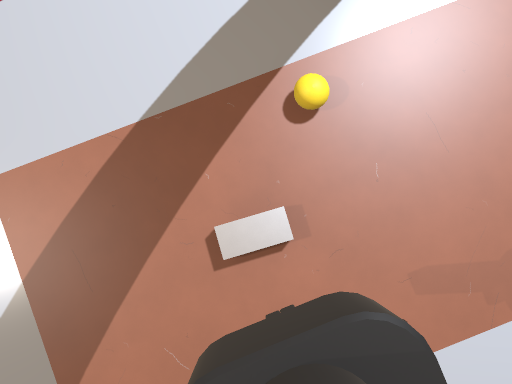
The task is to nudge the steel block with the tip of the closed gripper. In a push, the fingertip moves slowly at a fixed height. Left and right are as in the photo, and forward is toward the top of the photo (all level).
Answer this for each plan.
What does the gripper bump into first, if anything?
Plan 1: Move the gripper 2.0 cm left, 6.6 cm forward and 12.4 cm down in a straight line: The steel block
